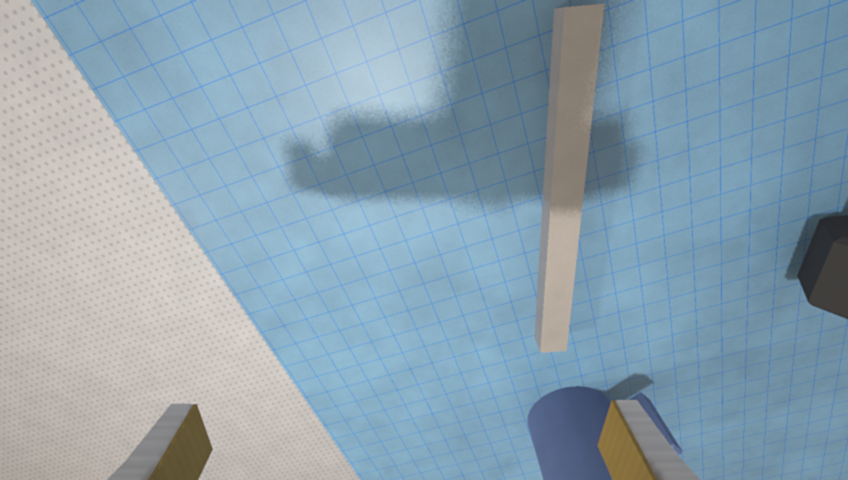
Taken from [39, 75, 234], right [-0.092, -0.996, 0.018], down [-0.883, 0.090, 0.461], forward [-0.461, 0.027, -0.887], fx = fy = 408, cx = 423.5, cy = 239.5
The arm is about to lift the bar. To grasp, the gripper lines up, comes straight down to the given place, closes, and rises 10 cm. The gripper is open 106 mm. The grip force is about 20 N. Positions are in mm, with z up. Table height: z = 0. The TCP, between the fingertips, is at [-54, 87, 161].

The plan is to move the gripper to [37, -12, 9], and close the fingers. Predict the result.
It's held firmly, and lifts cleanly.

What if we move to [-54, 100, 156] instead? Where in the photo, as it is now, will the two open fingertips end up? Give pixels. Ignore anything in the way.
[169, 415] and [551, 412]

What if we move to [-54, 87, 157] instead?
[211, 417] and [599, 413]

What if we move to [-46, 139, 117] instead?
[109, 315] and [411, 314]
